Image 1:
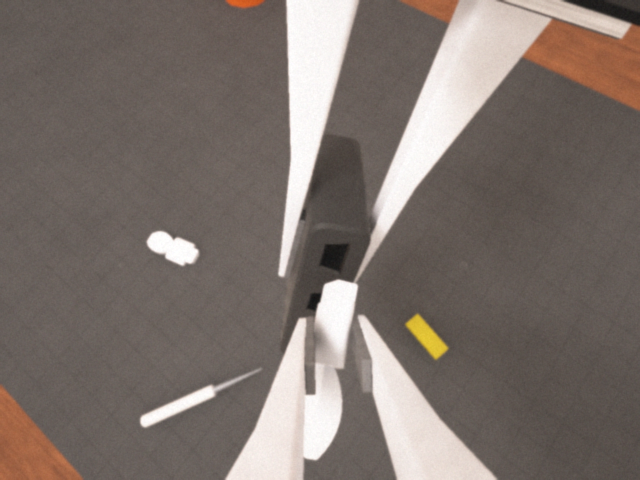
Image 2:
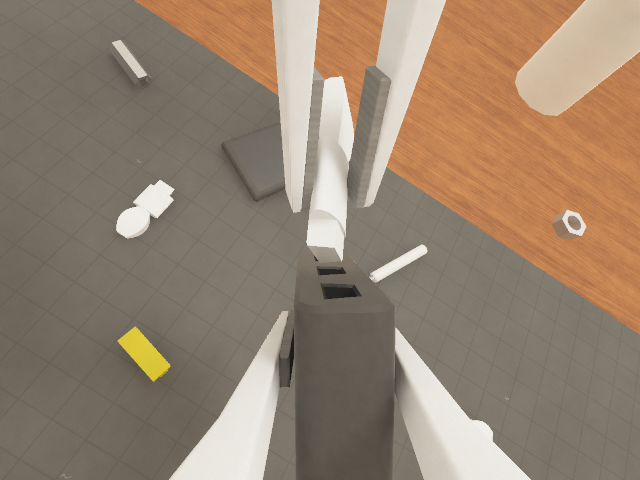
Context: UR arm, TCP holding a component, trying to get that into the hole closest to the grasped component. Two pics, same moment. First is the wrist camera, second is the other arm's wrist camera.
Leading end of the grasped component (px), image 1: [339, 284]
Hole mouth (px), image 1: [333, 258]
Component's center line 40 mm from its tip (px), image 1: [313, 417]
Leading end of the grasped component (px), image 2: [326, 254]
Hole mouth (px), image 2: [340, 290]
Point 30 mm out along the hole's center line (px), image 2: [340, 154]
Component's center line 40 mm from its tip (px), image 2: [336, 115]
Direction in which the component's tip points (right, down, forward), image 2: [-0.08, 0.93, -0.35]
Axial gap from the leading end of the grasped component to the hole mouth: 8 mm
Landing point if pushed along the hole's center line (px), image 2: [326, 286]
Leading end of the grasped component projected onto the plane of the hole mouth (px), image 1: [339, 267]
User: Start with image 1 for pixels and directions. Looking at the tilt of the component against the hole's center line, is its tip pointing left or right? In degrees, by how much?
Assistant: Right, 11°
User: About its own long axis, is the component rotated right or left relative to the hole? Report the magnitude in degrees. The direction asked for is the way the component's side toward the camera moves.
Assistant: Right, 16°
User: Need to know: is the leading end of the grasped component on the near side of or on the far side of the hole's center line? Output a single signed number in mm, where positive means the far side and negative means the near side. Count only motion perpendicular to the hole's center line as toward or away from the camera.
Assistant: 5
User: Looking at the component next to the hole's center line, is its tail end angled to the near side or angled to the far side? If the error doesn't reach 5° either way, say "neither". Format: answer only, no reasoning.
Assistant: Far side
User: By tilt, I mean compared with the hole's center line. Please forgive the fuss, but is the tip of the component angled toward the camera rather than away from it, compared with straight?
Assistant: Yes
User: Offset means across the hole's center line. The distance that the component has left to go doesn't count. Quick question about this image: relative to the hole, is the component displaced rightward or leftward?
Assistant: It's displaced rightward.
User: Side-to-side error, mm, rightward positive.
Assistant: 2 mm
